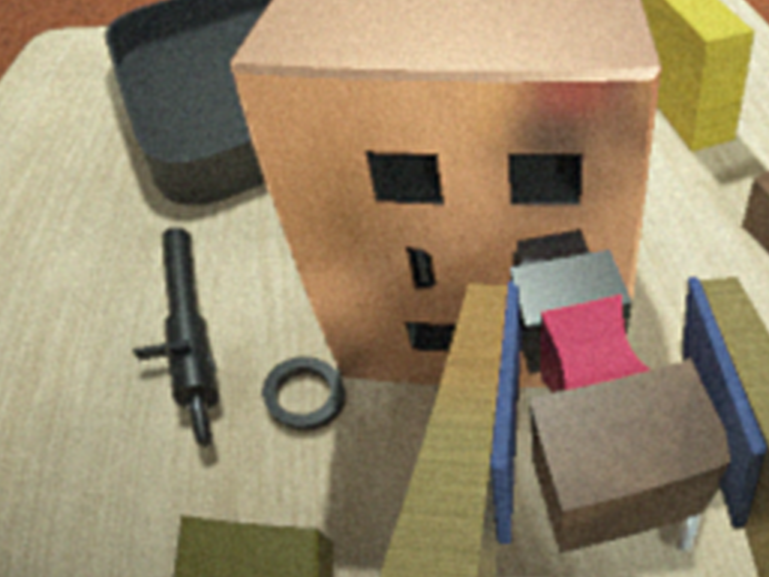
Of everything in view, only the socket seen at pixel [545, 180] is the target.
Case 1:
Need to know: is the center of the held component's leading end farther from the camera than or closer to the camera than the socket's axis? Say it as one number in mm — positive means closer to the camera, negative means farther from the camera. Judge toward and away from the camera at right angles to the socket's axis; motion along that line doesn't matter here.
-11
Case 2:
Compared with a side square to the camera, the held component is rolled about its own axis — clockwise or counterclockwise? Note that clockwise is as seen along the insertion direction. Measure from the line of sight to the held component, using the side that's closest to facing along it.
Clockwise
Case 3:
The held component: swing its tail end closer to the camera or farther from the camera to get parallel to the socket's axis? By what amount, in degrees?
Closer, 2°
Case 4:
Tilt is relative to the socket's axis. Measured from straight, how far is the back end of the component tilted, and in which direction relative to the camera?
2°, away from the camera
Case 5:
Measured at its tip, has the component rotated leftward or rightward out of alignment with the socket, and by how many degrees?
Leftward, 12°
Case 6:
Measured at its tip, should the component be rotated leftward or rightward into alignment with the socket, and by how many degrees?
Rightward, 12°
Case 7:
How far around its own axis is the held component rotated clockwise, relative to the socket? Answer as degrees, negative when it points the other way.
0
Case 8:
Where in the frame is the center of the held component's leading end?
(548, 253)
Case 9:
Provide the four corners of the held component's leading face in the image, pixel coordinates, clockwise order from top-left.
(517, 239), (579, 228), (577, 265), (519, 276)
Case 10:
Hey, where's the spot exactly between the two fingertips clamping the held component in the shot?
(602, 319)
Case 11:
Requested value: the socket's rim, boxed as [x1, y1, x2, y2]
[509, 154, 581, 205]
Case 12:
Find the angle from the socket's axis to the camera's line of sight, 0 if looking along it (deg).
44°
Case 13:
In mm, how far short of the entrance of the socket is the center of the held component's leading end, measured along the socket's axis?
8 mm
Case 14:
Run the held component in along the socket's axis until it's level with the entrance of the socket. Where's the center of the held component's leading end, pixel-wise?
(547, 222)
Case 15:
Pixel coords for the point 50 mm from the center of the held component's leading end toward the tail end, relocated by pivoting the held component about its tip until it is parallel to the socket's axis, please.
(558, 513)
